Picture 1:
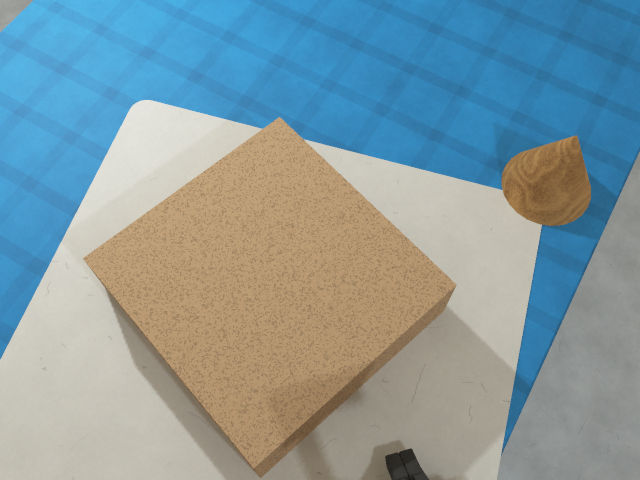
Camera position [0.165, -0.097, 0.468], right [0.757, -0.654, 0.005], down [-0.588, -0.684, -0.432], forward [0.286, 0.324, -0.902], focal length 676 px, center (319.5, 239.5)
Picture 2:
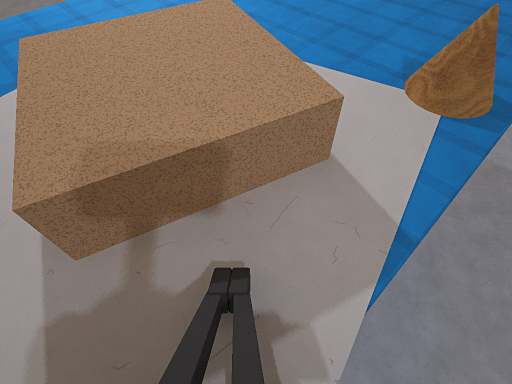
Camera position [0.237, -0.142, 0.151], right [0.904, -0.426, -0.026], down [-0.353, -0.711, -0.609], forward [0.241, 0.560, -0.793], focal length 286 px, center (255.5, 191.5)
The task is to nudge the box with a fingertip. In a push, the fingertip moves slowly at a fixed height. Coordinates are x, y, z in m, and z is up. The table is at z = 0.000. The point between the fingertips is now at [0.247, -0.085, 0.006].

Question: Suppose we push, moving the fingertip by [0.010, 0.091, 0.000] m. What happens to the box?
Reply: It slides along with almost no turn.
